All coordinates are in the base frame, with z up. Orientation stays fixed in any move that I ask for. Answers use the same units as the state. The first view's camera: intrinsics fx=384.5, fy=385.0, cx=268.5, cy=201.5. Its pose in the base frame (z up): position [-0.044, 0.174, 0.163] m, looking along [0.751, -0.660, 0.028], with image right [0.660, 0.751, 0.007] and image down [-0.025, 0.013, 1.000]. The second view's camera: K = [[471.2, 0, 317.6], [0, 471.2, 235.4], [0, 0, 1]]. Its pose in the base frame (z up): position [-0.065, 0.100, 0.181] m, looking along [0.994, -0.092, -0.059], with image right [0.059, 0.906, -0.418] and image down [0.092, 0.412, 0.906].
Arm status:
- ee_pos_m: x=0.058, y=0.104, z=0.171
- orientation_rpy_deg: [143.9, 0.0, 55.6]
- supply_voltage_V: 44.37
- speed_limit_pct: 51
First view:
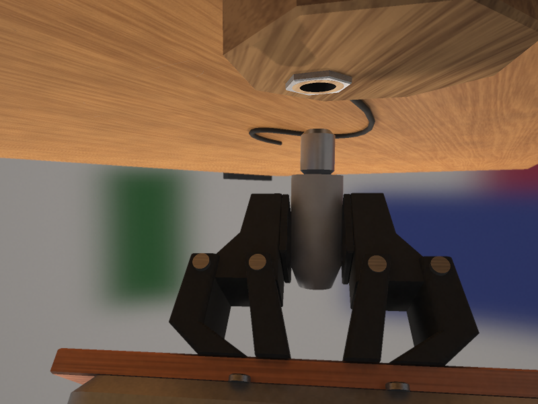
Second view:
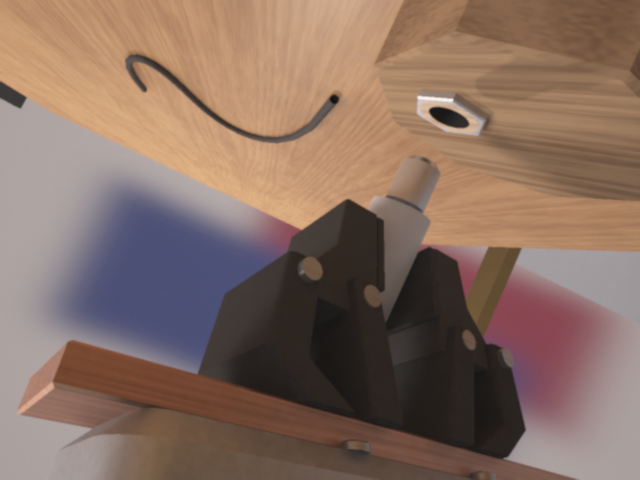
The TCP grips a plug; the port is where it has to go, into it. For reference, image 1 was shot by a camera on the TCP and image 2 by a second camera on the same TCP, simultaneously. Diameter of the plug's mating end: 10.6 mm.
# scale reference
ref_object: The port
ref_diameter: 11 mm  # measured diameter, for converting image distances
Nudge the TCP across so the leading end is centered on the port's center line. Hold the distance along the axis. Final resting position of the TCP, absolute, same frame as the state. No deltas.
x=0.056, y=0.105, z=0.171
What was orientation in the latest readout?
[143.9, 0.0, 55.6]
